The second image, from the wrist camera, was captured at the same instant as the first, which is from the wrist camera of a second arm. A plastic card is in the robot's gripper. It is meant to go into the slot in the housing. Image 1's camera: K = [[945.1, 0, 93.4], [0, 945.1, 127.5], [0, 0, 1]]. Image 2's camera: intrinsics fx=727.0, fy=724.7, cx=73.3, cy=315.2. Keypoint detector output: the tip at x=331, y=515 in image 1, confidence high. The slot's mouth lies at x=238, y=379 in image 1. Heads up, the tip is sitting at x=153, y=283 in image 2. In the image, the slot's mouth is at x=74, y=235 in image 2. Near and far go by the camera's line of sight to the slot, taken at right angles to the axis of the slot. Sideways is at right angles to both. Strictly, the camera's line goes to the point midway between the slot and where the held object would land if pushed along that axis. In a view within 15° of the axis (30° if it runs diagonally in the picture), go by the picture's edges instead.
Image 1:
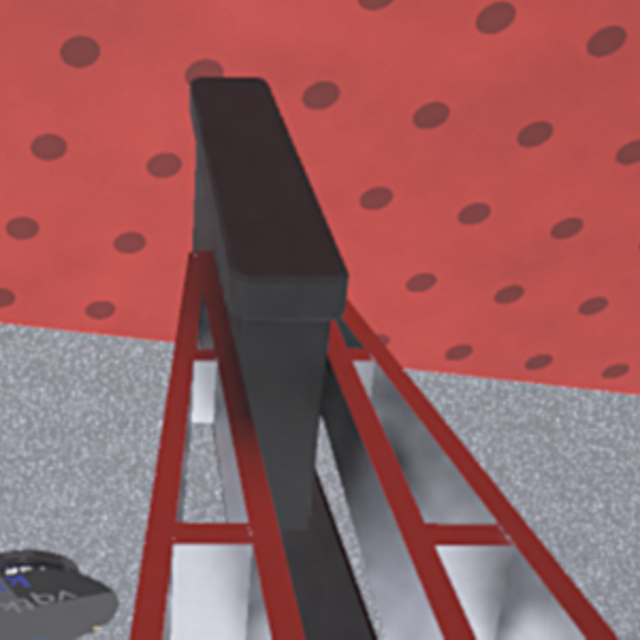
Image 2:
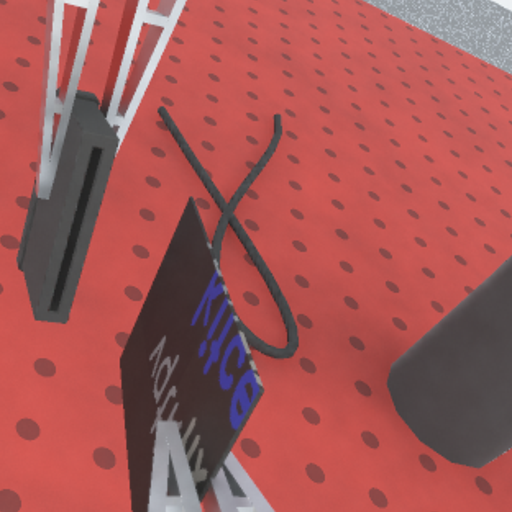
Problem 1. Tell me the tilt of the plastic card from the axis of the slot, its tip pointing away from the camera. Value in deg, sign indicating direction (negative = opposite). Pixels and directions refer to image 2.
7
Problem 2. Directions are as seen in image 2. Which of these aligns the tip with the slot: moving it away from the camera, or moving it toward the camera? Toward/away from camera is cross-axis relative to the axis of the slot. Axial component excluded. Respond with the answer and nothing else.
Toward
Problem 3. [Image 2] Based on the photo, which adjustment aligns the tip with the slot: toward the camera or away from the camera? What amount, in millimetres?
9.0 mm toward
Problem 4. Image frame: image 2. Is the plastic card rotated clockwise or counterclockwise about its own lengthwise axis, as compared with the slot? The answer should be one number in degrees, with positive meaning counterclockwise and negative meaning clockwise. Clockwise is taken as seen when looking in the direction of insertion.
-4
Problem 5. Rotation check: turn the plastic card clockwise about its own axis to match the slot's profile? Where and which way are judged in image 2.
No
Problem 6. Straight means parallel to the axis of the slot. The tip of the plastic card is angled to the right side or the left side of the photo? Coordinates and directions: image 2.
It is angled to the right side.
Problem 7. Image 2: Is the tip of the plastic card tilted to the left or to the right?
The tip is tilted to the right.
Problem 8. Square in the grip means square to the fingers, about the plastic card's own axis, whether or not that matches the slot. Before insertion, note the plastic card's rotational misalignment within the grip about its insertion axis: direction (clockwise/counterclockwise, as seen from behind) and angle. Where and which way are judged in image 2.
Clockwise, 18°
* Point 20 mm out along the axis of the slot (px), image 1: x=233, y=470
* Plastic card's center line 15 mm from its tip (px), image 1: x=308, y=575
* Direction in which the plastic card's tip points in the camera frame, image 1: [0.18, -0.90, -0.40]
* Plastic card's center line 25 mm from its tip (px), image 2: x=162, y=329
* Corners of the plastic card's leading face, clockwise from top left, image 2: x=187, y=200, x=191, y=201, x=123, y=356, x=120, y=355
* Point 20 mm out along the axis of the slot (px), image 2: x=86, y=266
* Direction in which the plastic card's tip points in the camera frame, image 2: [0.01, -0.50, 0.86]
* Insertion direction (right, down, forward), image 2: [-0.17, -0.54, 0.83]
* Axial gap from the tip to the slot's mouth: 28.2 mm
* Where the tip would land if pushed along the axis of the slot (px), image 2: x=130, y=237
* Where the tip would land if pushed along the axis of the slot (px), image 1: x=347, y=387
